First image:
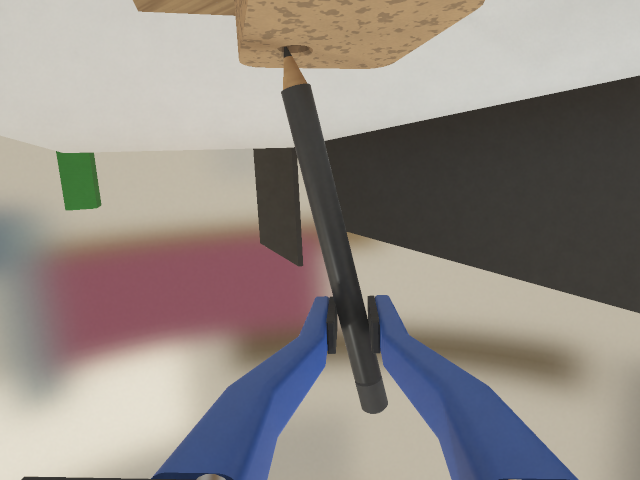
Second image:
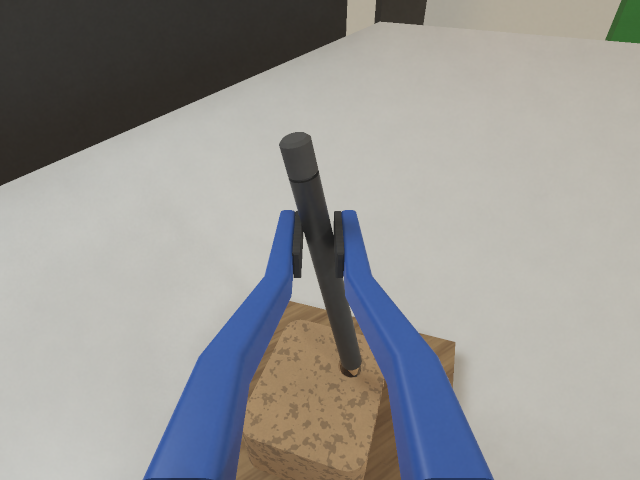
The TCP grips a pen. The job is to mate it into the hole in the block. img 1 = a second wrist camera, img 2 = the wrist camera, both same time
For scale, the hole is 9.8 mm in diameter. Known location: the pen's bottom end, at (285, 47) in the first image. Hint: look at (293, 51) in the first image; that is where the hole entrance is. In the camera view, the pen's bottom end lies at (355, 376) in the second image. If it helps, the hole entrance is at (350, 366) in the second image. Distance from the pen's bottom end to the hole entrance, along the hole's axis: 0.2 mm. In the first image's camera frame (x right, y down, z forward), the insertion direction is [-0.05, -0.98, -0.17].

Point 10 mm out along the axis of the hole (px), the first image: (295, 86)
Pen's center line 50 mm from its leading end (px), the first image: (327, 216)
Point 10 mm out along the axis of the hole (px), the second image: (351, 353)
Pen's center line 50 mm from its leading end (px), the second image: (336, 301)
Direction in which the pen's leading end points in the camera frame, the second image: [0.20, 0.77, 0.60]
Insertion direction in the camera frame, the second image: [0.00, 0.79, 0.61]
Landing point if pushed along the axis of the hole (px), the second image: (355, 376)
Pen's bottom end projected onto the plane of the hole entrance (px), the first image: (285, 46)
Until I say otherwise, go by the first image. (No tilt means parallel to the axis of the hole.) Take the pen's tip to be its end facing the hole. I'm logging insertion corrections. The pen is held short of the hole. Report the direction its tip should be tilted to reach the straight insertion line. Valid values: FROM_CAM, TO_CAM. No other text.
TO_CAM
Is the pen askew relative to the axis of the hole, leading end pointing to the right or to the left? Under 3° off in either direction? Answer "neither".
Left
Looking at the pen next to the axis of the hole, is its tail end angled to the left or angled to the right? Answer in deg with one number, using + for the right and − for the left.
11
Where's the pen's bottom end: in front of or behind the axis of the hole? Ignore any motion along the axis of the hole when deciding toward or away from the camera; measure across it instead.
In front
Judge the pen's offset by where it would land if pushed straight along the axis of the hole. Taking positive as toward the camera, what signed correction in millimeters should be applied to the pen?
-4.8 mm
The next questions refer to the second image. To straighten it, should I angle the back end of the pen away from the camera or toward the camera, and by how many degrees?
Away from the camera, 2 degrees
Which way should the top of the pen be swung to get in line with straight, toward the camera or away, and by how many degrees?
Away from the camera, 2°
